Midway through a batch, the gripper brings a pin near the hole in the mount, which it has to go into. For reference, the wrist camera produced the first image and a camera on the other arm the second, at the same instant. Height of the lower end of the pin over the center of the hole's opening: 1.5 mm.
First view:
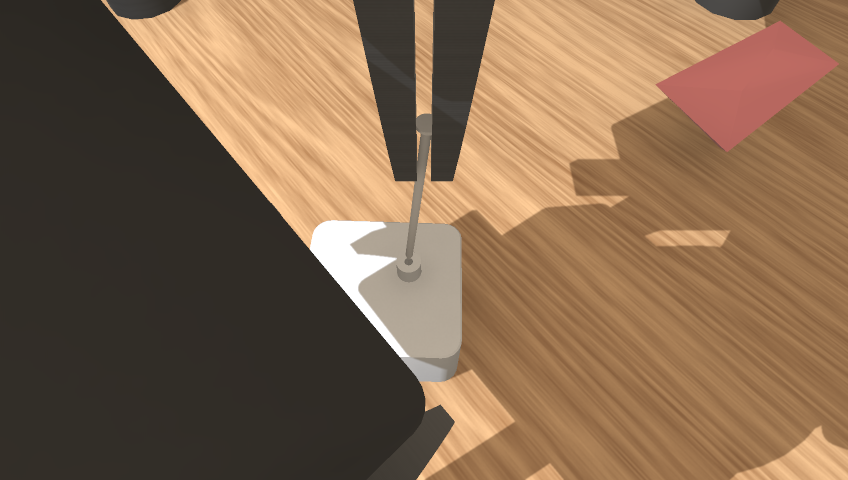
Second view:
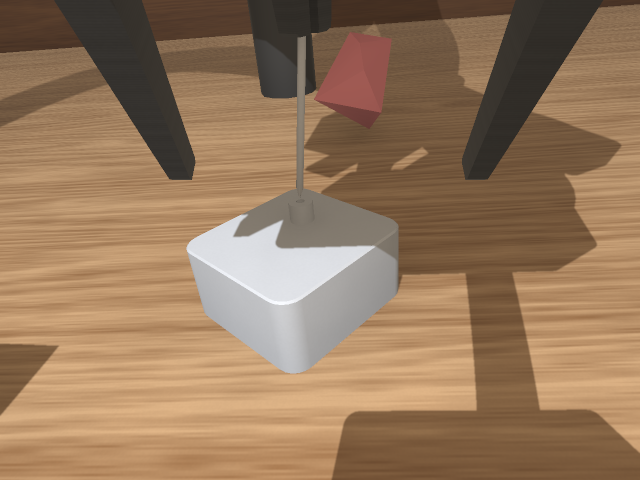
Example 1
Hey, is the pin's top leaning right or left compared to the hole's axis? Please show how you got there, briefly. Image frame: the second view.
Leading end at [299, 197]
50 mm back along its center line: [301, 55]
If it were straight, that would be at [282, 56]
The difference has a component of 19.0 px right
At about 3.15 px/mm, that's 19.0 / 3.15 = 6.0 mm
Its top leans asin(6.0 / 50) = 7° that way, so its leading end points left
So: Right
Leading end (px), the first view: [408, 259]
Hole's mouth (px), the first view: [408, 261]
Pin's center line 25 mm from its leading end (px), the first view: [413, 226]
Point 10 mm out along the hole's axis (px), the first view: [407, 247]
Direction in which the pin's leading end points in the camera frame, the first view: [-0.09, 0.46, 0.88]
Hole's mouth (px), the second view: [300, 201]
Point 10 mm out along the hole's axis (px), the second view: [297, 176]
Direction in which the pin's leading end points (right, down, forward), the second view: [-0.04, 0.86, 0.51]
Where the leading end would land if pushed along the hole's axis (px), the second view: [300, 201]
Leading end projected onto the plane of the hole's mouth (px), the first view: [408, 261]
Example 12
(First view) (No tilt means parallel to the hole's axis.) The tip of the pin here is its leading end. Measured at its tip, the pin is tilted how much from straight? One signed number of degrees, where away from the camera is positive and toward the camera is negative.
+5°
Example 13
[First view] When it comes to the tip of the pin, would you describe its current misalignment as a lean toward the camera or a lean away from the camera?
Away
